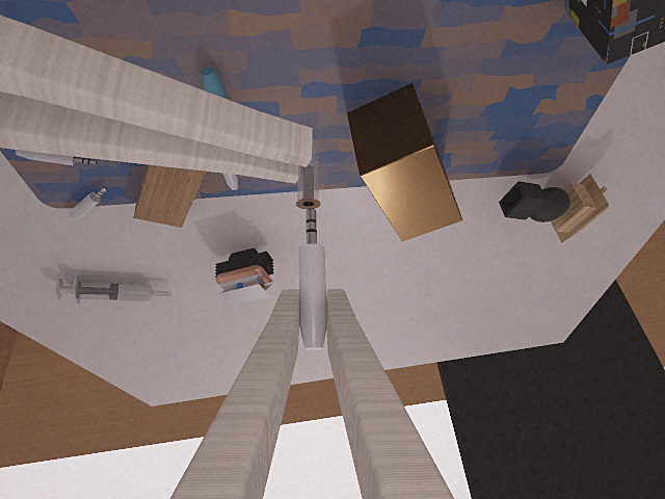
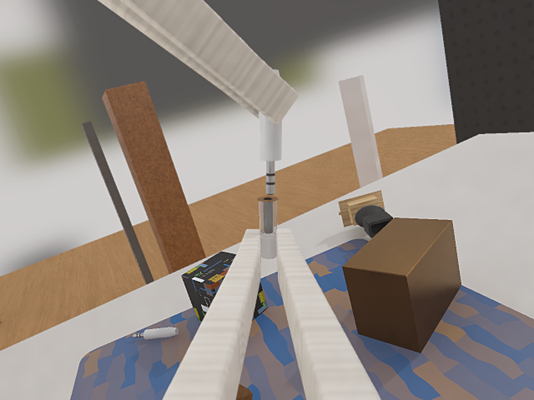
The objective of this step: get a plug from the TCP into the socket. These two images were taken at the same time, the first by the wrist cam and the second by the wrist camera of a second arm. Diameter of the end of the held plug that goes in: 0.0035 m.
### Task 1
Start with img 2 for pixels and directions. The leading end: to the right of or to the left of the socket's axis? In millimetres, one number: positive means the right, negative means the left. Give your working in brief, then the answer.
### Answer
Leading end at (270,194), socket at (267,198)
Gap along the axis ≈ 1.5 mm
Pushed straight in, it lands at (270,197)
Its miss has a component of 2.7 px to the right
Scale that way ≈ 2.52 px/mm
Offset = 2.7 / 2.52 = 1.1 mm
=> 1.1
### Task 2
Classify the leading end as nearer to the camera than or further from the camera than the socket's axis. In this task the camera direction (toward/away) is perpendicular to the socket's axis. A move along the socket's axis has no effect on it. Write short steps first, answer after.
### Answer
Img 2: leading end at (270,194), socket at (267,198)
Img 1: leading end at (310,209), socket at (308,203)
Let g be the gap along the axis, d the offset away from img 2's camera, and s the offset to the right in img 2
s ≈ 1.1 mm
In img 2 it looks 1.8 mm out along the axis: 0.96 g + 0.28 d = 1.8
In img 1 it looks 0.9 mm across the axis (right is positive): 0.94 d - 0.33 s = 0.9
Solving: g = 1.5 mm, d = 1.3 mm
=> further
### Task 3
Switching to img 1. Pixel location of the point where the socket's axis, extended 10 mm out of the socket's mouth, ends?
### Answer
(308,230)
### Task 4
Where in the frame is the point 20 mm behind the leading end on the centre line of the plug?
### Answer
(312,265)
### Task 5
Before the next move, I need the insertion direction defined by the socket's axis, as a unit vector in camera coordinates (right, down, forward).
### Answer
[-0.02, -0.93, 0.36]
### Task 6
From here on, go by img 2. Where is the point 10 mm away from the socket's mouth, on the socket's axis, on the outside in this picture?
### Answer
(267,174)
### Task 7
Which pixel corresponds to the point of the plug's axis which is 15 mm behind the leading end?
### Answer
(270,156)
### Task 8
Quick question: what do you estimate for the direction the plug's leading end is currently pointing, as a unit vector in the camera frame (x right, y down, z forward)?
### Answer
[0.00, 0.97, 0.25]
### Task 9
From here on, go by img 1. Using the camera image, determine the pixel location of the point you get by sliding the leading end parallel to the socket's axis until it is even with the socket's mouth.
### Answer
(310,205)
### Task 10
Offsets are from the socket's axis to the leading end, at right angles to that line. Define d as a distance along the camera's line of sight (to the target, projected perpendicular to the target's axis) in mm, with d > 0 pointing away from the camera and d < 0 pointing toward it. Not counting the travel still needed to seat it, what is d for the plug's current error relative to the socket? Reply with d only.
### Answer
1.5
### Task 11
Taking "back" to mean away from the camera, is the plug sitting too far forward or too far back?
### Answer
too far back
